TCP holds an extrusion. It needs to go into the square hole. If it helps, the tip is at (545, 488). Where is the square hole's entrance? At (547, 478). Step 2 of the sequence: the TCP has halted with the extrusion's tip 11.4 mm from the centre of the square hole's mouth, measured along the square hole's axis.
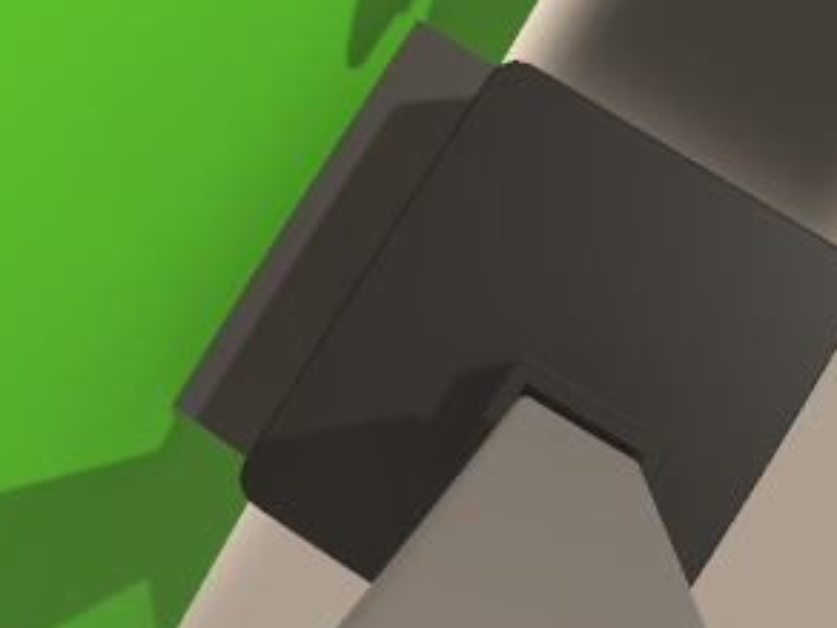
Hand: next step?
It's lined up and straight, so push it straight in.
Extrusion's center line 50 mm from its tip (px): (529, 562)
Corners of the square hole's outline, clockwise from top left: (524, 381), (646, 455), (571, 572), (449, 499)
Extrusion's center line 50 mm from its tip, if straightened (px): (526, 559)
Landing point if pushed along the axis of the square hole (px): (547, 478)
